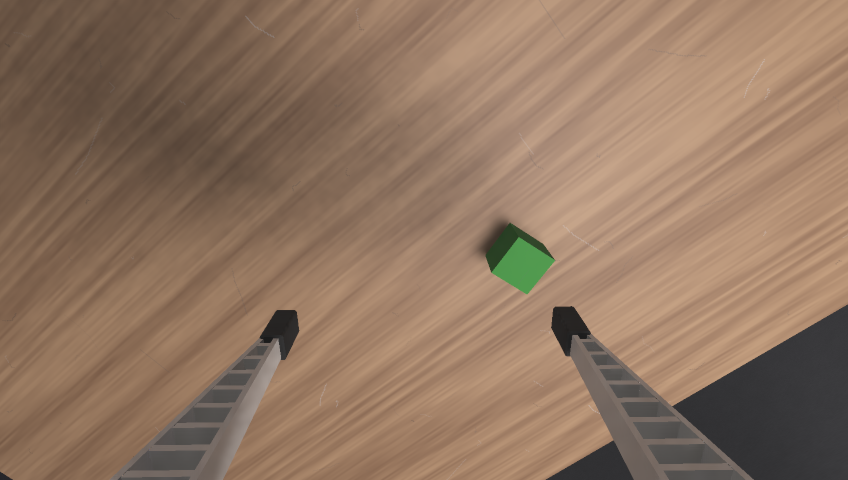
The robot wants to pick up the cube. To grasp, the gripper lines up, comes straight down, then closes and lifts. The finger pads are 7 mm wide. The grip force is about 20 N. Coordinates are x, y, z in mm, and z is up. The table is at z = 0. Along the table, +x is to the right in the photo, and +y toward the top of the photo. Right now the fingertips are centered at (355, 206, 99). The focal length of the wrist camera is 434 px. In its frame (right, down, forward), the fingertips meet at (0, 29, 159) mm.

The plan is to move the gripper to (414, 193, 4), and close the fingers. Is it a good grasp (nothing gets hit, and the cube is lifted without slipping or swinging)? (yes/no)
yes

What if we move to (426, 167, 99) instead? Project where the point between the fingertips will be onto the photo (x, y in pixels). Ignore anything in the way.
(601, 403)

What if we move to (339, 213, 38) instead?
(392, 241)

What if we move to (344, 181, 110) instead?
(393, 394)

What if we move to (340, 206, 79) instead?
(387, 294)

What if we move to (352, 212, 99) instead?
(416, 303)

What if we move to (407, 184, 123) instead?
(579, 413)

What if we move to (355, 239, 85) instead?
(424, 221)
